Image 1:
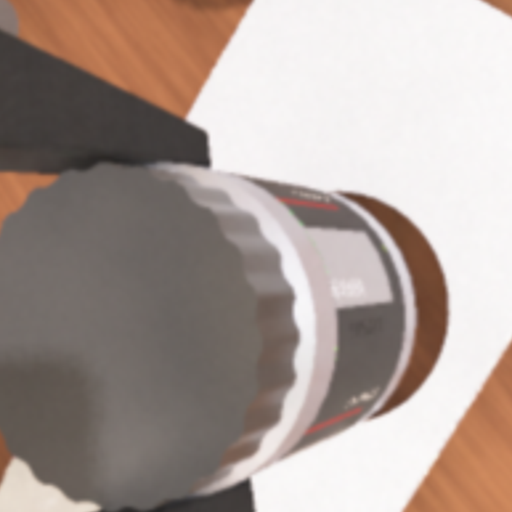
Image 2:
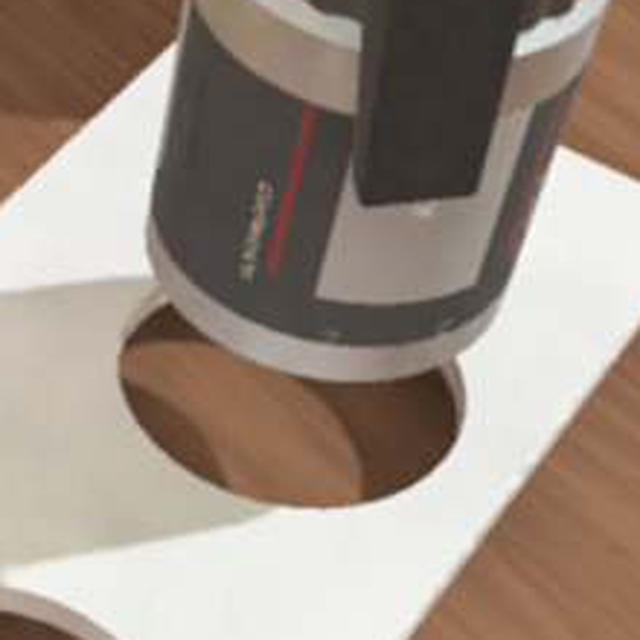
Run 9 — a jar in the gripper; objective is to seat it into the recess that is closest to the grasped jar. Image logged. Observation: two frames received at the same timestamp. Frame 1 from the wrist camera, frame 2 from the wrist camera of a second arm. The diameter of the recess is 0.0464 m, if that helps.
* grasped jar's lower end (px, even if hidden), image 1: (295, 314)
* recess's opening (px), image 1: (335, 308)
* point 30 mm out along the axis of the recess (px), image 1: (275, 315)
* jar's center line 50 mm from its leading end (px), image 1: (157, 332)
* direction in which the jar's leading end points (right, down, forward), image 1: [0.24, -0.05, 0.97]
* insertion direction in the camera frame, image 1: [0.24, -0.05, 0.97]
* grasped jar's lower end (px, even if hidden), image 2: (321, 260)
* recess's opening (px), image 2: (291, 375)
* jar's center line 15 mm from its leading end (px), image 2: (345, 170)
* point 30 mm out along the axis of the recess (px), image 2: (335, 207)
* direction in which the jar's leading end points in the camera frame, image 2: [-0.05, 0.64, 0.76]
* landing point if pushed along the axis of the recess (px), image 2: (291, 376)
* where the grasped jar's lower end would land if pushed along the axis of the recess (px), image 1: (335, 309)
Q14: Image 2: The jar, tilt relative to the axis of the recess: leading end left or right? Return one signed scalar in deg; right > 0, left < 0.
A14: 0
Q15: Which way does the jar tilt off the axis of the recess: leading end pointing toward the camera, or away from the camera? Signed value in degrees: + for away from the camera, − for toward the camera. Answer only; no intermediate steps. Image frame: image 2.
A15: 0
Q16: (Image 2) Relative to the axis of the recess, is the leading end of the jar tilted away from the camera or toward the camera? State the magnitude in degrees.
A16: 0 deg
